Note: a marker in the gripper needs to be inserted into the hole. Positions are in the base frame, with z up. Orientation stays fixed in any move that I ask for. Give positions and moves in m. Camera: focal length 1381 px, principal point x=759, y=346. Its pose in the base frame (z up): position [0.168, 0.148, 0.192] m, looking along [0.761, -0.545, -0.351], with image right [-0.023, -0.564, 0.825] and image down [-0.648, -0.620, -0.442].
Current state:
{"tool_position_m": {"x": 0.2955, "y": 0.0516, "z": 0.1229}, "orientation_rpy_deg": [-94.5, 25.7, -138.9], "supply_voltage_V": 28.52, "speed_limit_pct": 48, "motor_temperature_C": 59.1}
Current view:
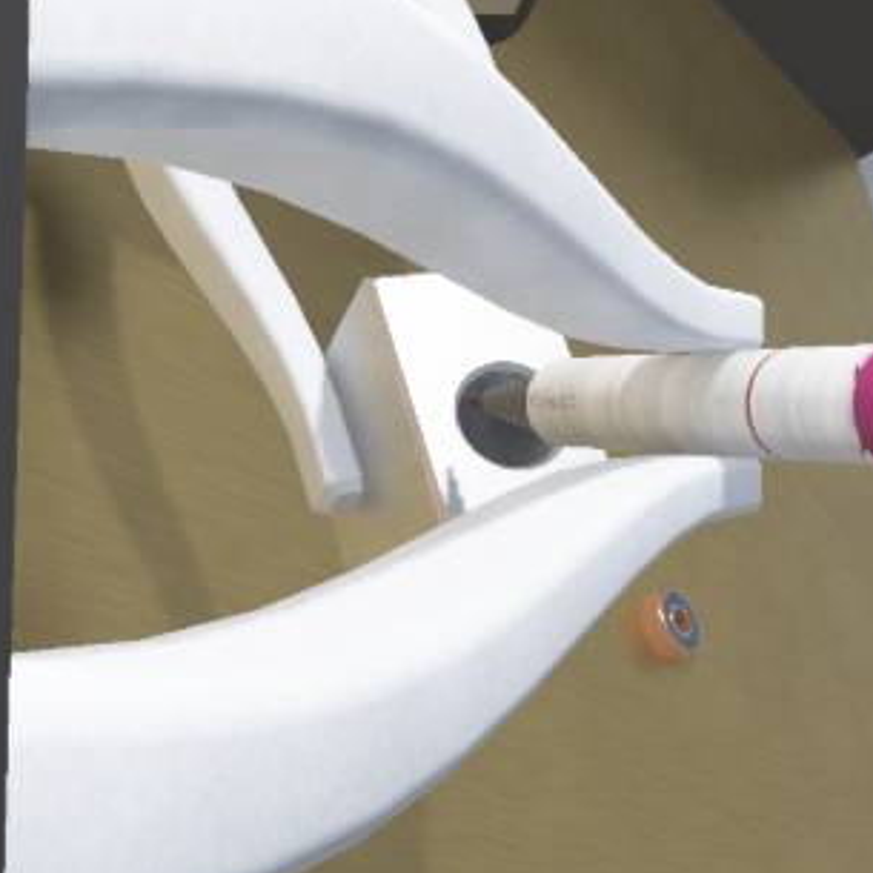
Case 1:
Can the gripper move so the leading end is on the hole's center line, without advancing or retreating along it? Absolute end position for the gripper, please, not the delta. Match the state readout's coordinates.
{"x": 0.3017, "y": 0.0440, "z": 0.1289}
